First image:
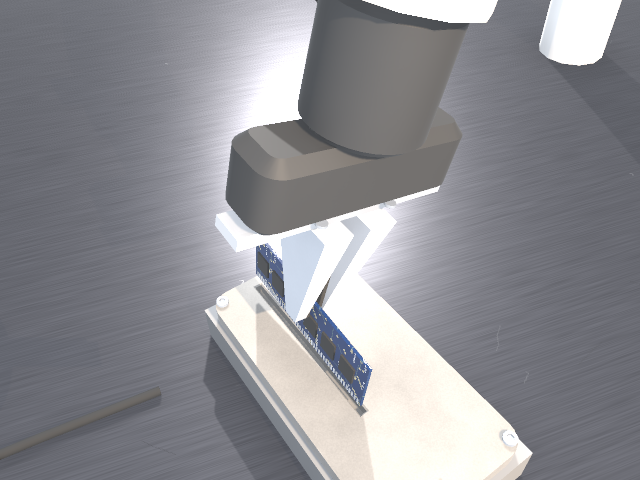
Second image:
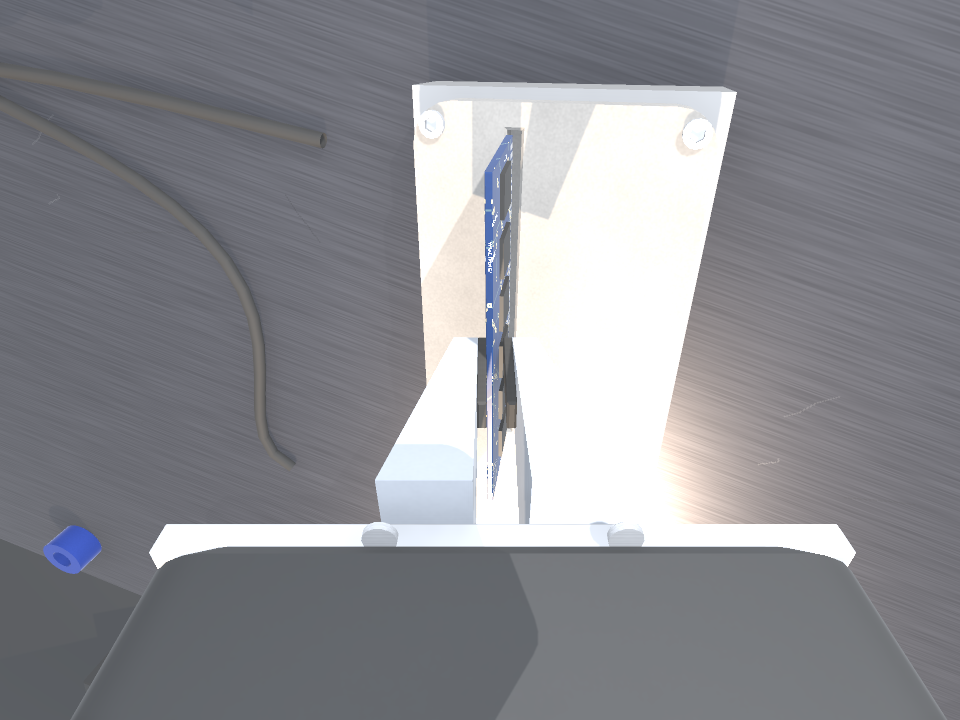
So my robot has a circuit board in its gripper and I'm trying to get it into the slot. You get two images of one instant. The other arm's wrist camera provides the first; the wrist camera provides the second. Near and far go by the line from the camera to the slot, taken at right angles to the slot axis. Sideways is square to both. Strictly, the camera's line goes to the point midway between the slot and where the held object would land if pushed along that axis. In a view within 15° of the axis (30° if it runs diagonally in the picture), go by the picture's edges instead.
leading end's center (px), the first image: (304, 333)
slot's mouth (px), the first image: (305, 343)
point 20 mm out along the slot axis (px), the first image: (304, 318)
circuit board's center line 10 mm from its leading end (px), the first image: (306, 322)
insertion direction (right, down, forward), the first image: [0.02, 0.71, 0.71]
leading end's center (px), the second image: (506, 305)
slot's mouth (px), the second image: (508, 301)
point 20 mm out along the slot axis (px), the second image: (494, 331)
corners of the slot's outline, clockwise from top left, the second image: (506, 131), (521, 132), (510, 429), (499, 428)
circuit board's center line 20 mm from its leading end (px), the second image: (496, 343)
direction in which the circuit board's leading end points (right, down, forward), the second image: [0.16, -0.56, 0.81]
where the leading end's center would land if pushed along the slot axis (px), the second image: (510, 297)
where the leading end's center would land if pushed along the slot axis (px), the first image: (305, 340)

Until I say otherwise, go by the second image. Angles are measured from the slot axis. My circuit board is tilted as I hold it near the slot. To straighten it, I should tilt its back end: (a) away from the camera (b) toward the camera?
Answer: b

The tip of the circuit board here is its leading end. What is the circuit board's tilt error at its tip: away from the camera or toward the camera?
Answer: The tip is off by 3° toward the camera.

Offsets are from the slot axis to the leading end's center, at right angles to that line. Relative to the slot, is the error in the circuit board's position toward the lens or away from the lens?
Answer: Toward the lens

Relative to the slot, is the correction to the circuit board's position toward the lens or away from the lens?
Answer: Away from the lens

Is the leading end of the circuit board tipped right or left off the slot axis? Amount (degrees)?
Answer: 5° left

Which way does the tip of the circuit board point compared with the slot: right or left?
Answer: Left

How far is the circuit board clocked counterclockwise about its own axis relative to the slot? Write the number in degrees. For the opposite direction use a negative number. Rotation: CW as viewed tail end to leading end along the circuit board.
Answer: 0

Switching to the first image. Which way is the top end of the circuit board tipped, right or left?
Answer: It's tipped right.
